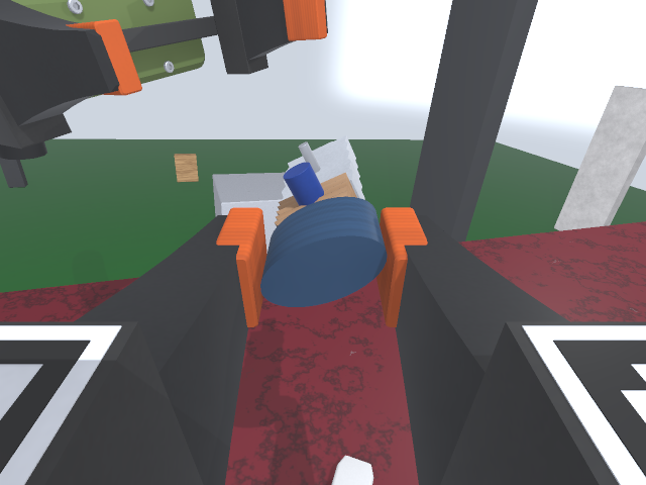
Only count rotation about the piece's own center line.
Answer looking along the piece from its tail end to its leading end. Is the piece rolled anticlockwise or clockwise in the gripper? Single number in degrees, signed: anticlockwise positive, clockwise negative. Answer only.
25.3
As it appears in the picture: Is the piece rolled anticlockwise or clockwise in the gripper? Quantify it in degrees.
anticlockwise, 25.3°
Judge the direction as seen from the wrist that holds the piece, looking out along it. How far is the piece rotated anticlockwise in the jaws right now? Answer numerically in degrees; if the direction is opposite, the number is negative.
25.3
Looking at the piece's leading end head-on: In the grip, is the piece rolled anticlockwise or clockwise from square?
clockwise
